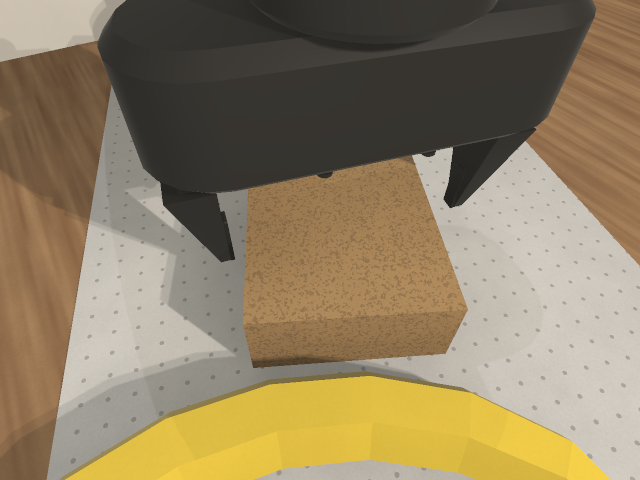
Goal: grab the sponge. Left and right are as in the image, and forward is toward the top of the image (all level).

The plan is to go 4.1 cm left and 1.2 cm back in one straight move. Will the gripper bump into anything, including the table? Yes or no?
Yes
